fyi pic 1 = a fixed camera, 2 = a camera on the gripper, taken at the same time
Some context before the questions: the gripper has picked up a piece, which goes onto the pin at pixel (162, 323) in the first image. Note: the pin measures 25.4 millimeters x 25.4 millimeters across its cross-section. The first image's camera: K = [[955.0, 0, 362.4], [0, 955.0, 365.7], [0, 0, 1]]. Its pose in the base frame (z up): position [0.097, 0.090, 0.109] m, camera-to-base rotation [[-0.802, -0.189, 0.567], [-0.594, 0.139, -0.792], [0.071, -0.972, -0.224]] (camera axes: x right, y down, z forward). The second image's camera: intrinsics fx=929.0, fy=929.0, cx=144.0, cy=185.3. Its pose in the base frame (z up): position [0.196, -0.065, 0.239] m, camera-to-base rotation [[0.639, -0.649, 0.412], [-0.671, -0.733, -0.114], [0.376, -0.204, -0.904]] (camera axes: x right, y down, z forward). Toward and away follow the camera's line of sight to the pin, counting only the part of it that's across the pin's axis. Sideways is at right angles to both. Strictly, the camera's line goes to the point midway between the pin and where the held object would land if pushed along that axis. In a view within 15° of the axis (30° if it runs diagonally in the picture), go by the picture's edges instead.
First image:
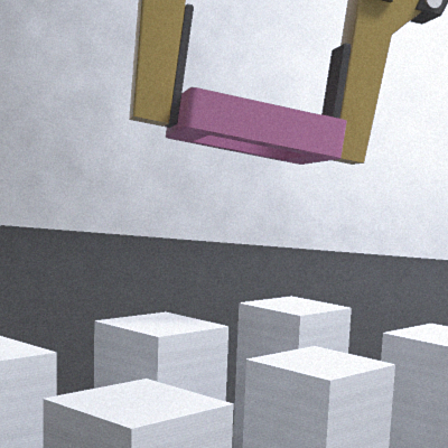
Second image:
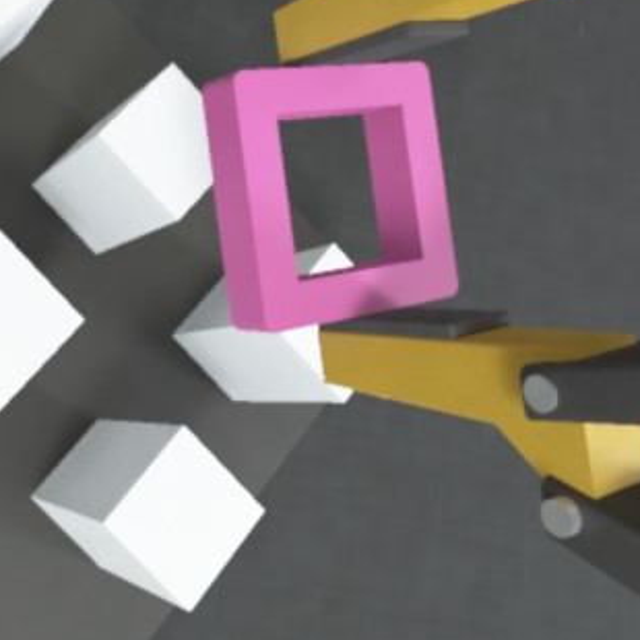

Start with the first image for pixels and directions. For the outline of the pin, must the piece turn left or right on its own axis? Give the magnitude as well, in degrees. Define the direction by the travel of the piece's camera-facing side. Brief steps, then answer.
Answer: Across its leading end, its midline runs from x=174, y=133 to x=320, y=162
Matched to the pin, that would run from x=195, y=132 to x=296, y=161
So it's rolled about 35° left
Final answer: 35 deg right
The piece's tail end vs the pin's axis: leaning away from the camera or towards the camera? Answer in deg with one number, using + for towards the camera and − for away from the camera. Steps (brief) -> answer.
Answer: If it were straight, the piece would be seen about 89° from end-on
It's seen about 95° from end-on
Its tail end leans 95 - 89 = 6° away from the camera, so its leading end points towards the camera
Final answer: -6
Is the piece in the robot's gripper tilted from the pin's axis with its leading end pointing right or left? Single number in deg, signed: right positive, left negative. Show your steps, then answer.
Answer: Leading end at x=249, y=148
10 mm back along its center line: x=254, y=110
If it were straight, that would be at x=250, y=109
The difference has a component of 4.1 px right
At about 3.76 px/mm, that's 4.1 / 3.76 = 1.1 mm
Its tail end leans asin(1.1 / 10) = 6° that way, so its leading end points left
Final answer: -6
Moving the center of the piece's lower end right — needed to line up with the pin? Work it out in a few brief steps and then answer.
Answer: Leading end at x=249, y=148, pin at x=162, y=323
Gap along the axis ≈ 48.4 mm
Pushed straight on, it lands at x=241, y=324
Its miss has a component of 79.3 px right
Scale that way ≈ 3.66 px/mm
Offset = 79.3 / 3.66 = 21.7 mm
Final answer: No
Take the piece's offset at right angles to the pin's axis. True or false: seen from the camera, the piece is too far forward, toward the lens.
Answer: False
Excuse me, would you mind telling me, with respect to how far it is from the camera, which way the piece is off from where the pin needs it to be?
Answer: Too far from the camera
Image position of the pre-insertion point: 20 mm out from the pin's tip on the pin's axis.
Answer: x=164, y=250
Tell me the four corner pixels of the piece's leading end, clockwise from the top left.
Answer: x=164, y=138, x=185, y=127, x=342, y=159, x=301, y=165
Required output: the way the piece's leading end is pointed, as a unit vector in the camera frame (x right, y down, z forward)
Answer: [-0.16, 0.98, 0.11]
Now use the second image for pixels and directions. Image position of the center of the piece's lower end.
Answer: x=314, y=194
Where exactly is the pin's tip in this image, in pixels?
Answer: x=175, y=140
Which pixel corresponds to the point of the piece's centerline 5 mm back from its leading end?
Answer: x=333, y=191
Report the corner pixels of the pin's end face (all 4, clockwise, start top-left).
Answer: x=98, y=133, x=172, y=63, x=247, y=146, x=177, y=220
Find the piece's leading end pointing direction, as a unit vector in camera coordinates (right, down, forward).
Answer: [-0.46, 0.09, 0.88]
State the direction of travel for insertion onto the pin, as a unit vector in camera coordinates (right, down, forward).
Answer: [-0.38, 0.20, 0.90]
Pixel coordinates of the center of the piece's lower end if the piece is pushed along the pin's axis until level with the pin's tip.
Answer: x=194, y=237
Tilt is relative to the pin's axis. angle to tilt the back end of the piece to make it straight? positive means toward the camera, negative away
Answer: +2°
